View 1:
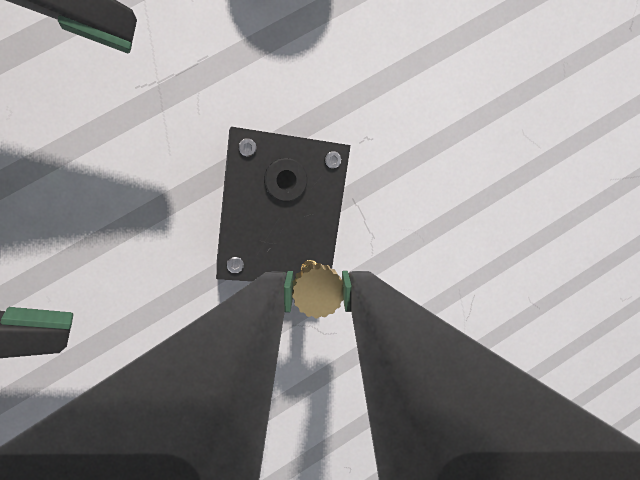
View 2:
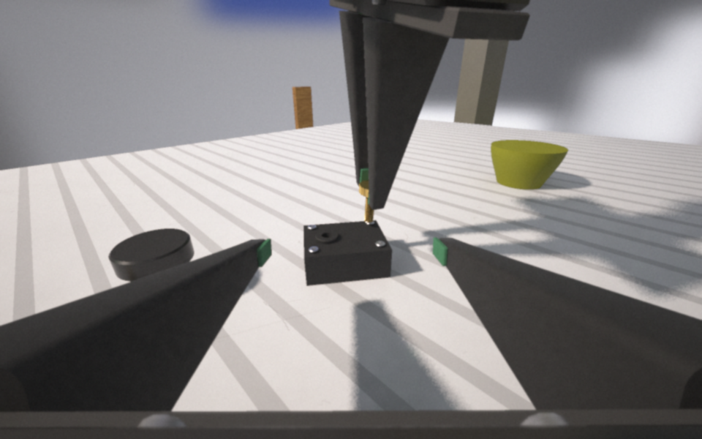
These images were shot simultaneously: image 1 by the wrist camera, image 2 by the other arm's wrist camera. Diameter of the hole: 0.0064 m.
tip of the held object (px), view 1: [309, 268]
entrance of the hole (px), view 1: [286, 180]
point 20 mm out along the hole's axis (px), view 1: [298, 185]
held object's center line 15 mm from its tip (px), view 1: [314, 282]
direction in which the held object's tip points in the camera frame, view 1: [-0.11, -0.22, 0.97]
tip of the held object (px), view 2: [368, 220]
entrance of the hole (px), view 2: [326, 235]
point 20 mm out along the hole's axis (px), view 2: [325, 203]
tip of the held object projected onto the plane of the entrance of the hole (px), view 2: [368, 223]
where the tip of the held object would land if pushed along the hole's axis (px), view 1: [308, 266]
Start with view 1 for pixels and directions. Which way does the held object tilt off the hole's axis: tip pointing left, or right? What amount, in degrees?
6.6° right
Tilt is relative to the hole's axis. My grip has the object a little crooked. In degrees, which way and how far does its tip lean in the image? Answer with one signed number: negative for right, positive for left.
-6.6°
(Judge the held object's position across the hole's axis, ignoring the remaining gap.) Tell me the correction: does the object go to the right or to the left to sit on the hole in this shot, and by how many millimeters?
To the left, 7.0 millimeters
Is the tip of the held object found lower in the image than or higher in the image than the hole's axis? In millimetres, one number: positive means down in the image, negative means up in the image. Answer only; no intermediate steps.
+28.6
